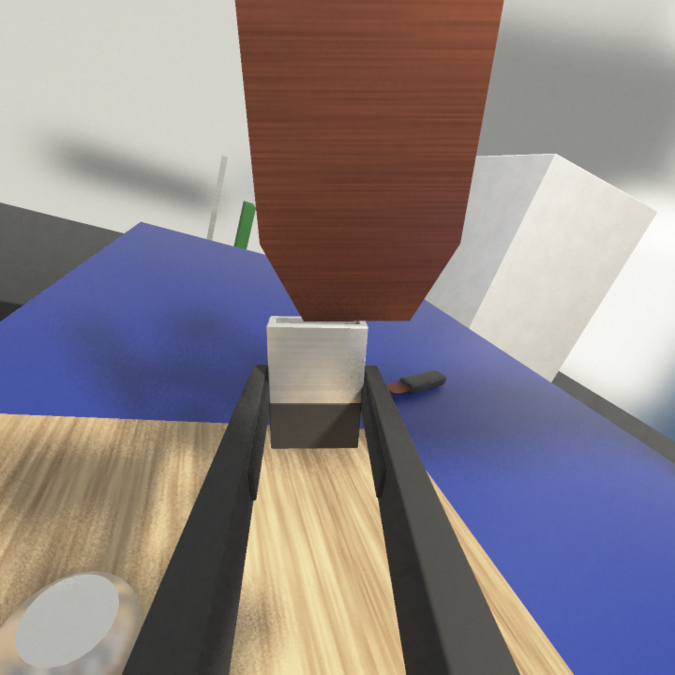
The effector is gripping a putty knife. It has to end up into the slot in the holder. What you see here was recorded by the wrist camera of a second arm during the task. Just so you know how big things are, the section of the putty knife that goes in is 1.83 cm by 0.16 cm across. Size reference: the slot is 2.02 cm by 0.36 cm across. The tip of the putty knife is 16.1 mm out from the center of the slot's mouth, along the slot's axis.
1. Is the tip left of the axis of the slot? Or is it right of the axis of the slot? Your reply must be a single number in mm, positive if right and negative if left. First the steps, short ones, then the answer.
Tip at [356, 319], slot at [317, 321]
Gap along the axis ≈ 16.1 mm
Pushed straight in, it lands at [347, 443]
Its miss has a component of 31.4 px right
Scale that way ≈ 5.55 px/mm
Offset = 31.4 / 5.55 = 5.7 mm
Answer: 5.7

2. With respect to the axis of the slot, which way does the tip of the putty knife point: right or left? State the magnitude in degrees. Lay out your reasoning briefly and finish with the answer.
Tip at [356, 319]
20 mm back along its center line: [365, 82]
If it were straight, that would be at [373, 88]
The difference has a component of 9.8 px left
At about 12.68 px/mm, that's 9.8 / 12.68 = 0.8 mm
Its tail end leans asin(0.8 / 20) = 2° that way, so its tip points right
Answer: 2° right

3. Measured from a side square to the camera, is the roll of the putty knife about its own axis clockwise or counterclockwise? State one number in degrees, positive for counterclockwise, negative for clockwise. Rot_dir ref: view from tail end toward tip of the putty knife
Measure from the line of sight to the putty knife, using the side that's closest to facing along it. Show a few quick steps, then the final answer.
Across its tip, its midline runs from [304, 319] to [409, 319]
Square to the camera, that would run from [304, 317] to [410, 321]
So it's rolled about 6° counterclockwise
Answer: 6

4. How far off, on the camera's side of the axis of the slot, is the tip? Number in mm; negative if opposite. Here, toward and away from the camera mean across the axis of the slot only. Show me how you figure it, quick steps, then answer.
Tip at [356, 319], slot at [317, 321]
Gap along the axis ≈ 16.1 mm
Pushed straight in, it lands at [347, 443]
Its miss has a component of 108.9 px closer to the camera
Scale that way ≈ 2.51 px/mm
Offset = 108.9 / 2.51 = 43.4 mm
Answer: 43.4

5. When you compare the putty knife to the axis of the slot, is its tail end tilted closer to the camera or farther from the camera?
Closer

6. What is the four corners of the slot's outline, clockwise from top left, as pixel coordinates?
[275, 317], [358, 319], [360, 324], [274, 322]

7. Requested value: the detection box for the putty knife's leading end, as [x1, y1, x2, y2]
[303, 317, 410, 321]

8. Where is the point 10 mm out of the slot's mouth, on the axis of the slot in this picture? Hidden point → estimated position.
[318, 279]

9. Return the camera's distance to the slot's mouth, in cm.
8.2 cm
